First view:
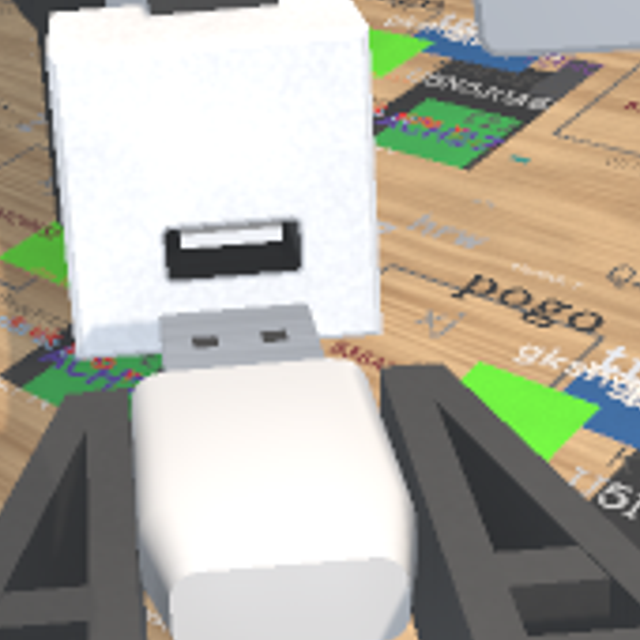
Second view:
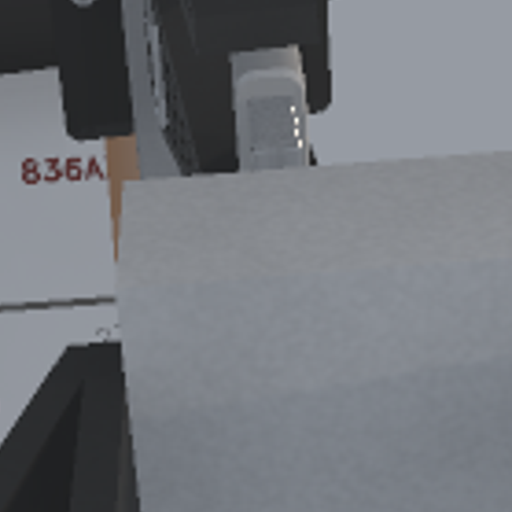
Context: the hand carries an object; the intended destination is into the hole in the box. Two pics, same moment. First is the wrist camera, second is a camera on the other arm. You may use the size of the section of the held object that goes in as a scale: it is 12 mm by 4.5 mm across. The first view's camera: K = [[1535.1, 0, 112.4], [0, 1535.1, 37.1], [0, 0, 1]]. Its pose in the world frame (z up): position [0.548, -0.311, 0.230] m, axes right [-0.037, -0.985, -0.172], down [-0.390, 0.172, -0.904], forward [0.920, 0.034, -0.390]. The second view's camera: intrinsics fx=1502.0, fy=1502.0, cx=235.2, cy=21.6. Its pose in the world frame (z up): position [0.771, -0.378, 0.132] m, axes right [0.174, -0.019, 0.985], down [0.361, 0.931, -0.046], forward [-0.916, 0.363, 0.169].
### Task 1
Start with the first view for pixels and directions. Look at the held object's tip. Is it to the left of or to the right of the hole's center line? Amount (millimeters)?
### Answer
1.3 mm left
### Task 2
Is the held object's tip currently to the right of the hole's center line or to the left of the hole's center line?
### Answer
left
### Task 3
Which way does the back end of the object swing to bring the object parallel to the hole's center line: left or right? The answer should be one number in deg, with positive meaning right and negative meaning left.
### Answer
0
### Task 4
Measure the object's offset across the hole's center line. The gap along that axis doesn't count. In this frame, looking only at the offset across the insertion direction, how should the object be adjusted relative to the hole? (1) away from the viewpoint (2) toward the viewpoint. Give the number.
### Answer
1
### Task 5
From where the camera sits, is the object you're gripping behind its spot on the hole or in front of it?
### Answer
In front
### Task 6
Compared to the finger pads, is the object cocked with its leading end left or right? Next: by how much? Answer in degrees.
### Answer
0°
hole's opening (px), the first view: [233, 250]
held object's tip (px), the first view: [235, 333]
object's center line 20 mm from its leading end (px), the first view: [261, 464]
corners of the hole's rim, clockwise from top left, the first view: [163, 229], [299, 218], [302, 270], [167, 281]
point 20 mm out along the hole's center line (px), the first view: [254, 346]
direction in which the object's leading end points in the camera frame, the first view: [-0.01, -0.26, 0.97]
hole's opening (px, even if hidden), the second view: [272, 321]
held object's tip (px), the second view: [281, 208]
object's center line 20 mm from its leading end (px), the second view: [269, 116]
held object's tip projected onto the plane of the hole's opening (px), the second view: [297, 337]
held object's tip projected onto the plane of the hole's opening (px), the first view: [215, 233]
